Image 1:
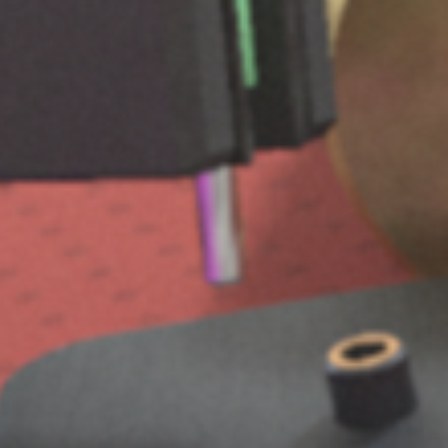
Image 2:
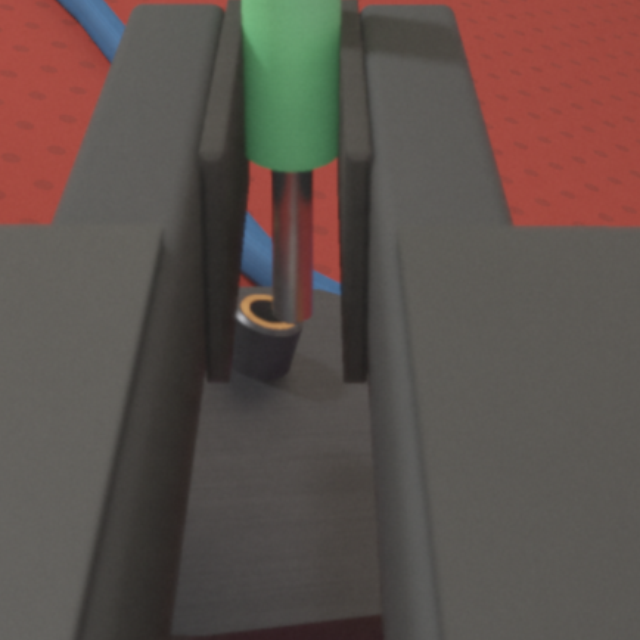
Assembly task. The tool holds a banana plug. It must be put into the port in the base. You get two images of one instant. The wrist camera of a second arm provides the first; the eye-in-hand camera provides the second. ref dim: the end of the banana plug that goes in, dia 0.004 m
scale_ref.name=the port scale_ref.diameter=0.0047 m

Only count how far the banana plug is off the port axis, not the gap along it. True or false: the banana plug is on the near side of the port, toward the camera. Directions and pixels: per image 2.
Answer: True

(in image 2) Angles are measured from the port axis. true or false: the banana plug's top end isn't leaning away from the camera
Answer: true

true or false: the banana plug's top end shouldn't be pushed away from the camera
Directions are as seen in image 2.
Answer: false

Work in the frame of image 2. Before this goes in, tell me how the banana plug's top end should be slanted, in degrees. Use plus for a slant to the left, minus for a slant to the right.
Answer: -15°

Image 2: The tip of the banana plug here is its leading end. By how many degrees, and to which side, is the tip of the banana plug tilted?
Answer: 15° to the right

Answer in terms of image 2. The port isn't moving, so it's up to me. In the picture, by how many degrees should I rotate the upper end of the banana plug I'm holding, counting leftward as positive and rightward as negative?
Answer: -15°

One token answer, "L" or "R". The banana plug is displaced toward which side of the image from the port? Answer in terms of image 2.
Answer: R

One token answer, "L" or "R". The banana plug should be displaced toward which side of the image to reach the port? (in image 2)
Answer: L
